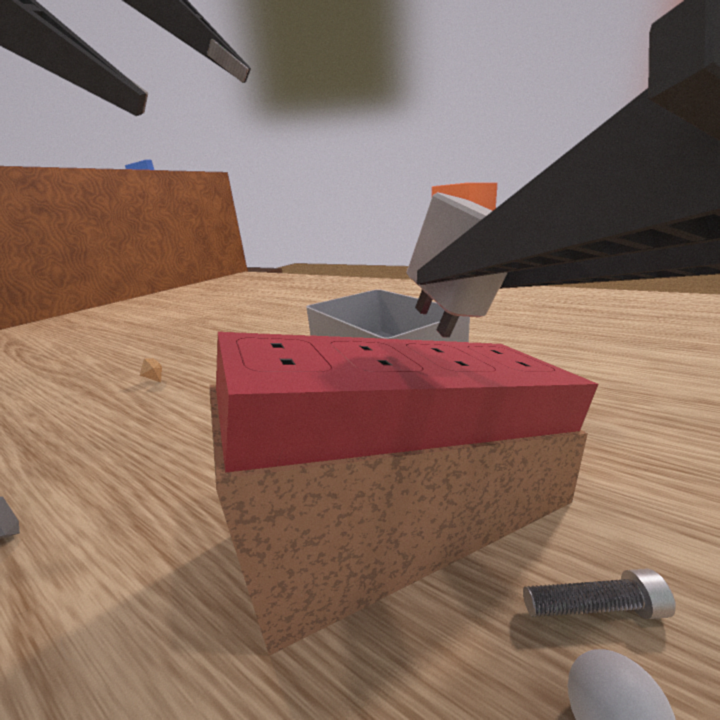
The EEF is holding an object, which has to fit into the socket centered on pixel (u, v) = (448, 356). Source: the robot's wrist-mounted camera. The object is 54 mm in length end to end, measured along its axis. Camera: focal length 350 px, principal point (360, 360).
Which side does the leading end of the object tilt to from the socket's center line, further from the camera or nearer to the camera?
Further

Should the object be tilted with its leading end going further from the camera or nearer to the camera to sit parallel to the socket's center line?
Nearer

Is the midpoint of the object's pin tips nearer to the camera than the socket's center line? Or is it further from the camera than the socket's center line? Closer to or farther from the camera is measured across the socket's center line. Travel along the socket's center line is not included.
Nearer

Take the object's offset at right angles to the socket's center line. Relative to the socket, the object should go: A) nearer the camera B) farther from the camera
B

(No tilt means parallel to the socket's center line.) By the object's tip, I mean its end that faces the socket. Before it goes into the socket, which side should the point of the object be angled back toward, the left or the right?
It should be angled back toward the right.
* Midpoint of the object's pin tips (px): (431, 322)
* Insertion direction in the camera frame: [-0.16, 0.94, 0.31]
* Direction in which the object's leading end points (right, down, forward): [-0.25, 0.81, 0.53]
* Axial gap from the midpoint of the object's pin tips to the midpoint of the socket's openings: 20.3 mm
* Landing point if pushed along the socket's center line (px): (422, 361)
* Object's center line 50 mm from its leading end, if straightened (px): (455, 213)
